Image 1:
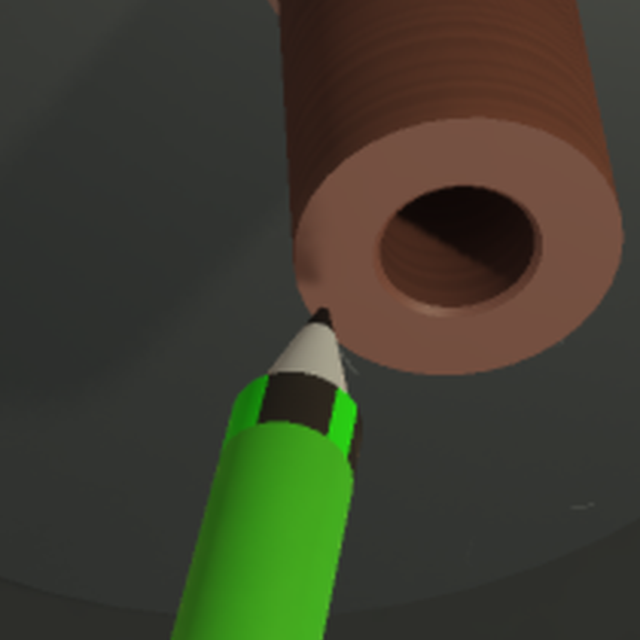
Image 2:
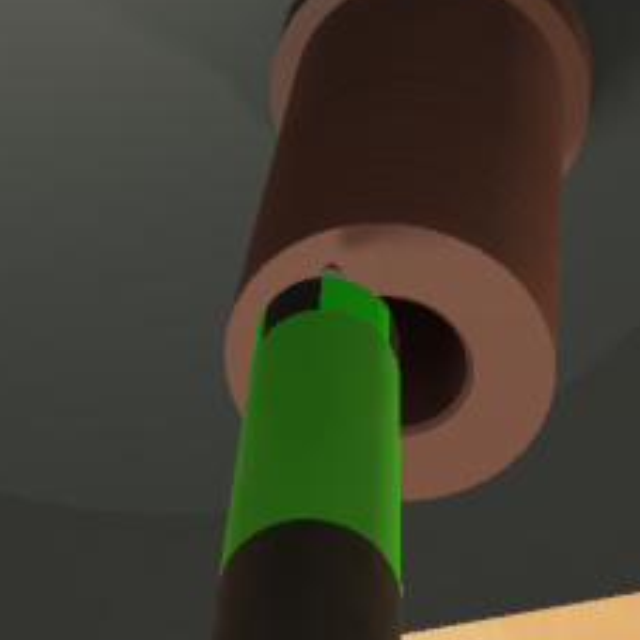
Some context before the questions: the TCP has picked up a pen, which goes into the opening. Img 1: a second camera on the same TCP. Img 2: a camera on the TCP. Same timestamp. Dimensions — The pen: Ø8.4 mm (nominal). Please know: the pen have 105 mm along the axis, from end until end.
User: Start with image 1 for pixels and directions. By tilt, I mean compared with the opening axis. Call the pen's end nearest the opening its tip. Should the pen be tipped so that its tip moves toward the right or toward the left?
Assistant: Its tip should move toward the left.
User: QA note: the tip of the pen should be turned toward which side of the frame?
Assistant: Left
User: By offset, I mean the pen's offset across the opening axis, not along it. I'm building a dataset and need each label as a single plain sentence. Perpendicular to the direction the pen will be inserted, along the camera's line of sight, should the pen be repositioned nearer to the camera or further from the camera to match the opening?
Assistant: It should be repositioned nearer to the camera.
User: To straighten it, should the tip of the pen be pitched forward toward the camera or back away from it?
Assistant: The tip should be pitched forward toward the camera.
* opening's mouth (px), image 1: (457, 252)
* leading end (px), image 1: (323, 312)
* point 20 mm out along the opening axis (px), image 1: (485, 462)
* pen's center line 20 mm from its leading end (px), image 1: (279, 501)
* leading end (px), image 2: (331, 269)
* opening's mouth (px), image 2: (388, 366)
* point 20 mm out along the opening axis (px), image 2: (360, 556)
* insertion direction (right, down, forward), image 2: [0.14, -0.48, 0.86]
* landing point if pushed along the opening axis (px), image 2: (335, 250)
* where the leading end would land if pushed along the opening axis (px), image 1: (321, 288)
